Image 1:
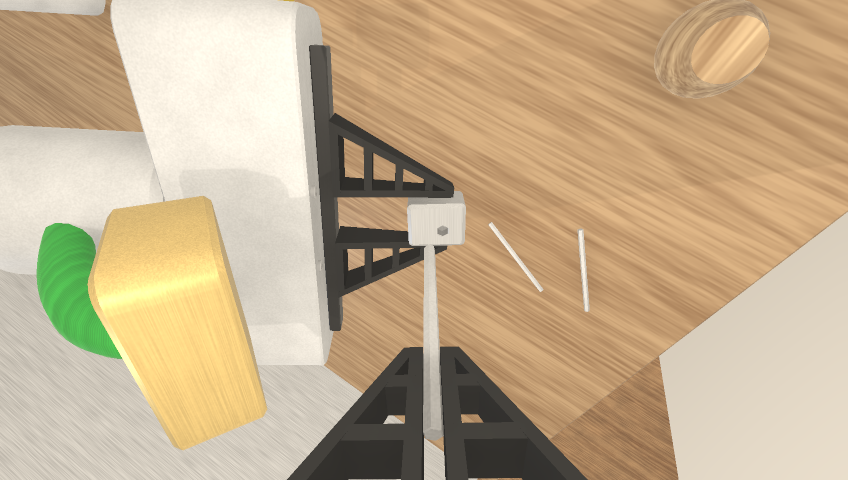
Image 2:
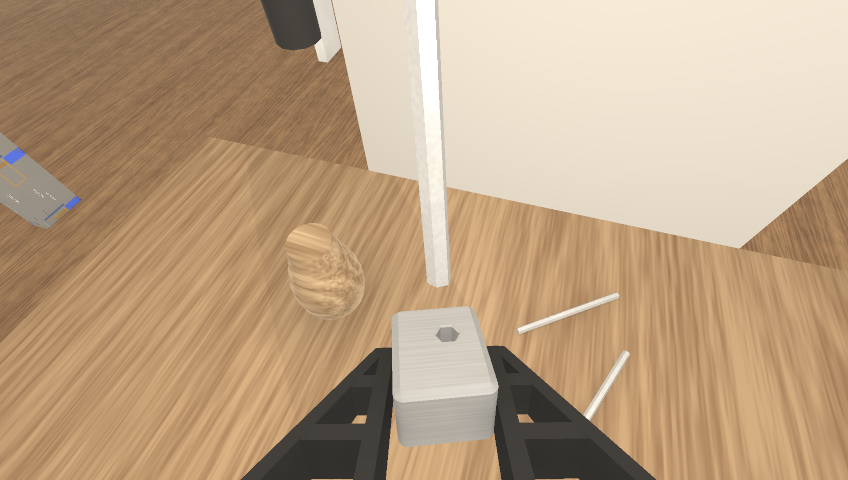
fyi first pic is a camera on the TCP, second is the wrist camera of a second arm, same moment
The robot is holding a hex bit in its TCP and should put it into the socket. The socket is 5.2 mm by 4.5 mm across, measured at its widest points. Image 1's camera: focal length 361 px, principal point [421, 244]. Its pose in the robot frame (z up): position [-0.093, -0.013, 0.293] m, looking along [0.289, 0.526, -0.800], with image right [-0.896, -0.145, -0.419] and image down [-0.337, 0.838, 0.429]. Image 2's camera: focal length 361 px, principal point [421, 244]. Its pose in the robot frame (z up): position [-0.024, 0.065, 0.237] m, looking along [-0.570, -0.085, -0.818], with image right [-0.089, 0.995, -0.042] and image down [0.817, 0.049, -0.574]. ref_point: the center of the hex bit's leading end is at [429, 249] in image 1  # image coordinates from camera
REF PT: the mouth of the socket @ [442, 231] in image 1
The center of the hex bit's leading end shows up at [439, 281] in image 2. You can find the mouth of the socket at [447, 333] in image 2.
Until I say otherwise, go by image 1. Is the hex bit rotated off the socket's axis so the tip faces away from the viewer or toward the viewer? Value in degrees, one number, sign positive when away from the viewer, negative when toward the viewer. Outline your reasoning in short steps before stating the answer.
Tip at [429, 249]
50 mm back along its center line: [431, 337]
If it were straight, that would be at [431, 342]
The difference has a component of 5.4 px toward the viewer
At about 2.72 px/mm, that's 5.4 / 2.72 = 2.0 mm
Its back end leans asin(2.0 / 50) = 2° that way, so its tip points away from the viewer
Answer: 2
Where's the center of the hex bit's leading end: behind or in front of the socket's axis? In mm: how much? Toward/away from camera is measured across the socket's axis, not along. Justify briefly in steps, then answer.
Image 1: tip at [429, 249], socket at [442, 231]
Image 2: tip at [439, 281], socket at [447, 333]
Let g be the gap along the axis, d the offset away from image 1's camera, and s the offset to the right in image 1
s ≈ -5.9 mm
In image 1 it looks 6.4 mm out along the axis: 0.47 g + 0.88 d + 0.03 s = 6.4
In image 2 it looks 9.1 mm out along the axis: 0.72 g + 0.13 d + 0.69 s = 9.1
Solving: g = 18.8 mm, d = -2.5 mm
Answer: 2.5 mm in front
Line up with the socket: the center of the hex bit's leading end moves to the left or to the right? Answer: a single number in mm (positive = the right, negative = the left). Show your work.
Tip at [429, 249], socket at [442, 231]
Gap along the axis ≈ 18.9 mm
Pushed straight in, it lands at [428, 227]
Its miss has a component of 13.5 px to the left
Scale that way ≈ 2.28 px/mm
Offset = 13.5 / 2.28 = 5.9 mm
Answer: 5.9
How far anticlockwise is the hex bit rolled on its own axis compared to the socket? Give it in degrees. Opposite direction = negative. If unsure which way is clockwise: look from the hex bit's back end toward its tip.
12
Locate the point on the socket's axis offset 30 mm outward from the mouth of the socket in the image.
[446, 269]
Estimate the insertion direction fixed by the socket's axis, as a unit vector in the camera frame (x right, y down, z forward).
[0.01, -0.50, 0.87]
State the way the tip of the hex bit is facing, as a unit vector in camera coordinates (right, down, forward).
[0.01, -0.46, 0.89]
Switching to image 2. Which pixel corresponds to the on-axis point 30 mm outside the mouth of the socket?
[446, 210]
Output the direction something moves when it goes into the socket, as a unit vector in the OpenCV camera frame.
[0.04, 0.86, 0.51]
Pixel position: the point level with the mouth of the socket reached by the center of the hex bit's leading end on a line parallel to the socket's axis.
[440, 354]
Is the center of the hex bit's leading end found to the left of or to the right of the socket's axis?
left
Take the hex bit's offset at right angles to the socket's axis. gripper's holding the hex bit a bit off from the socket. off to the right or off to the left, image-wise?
to the left
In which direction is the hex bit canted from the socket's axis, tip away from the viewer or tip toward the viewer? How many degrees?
0 degrees
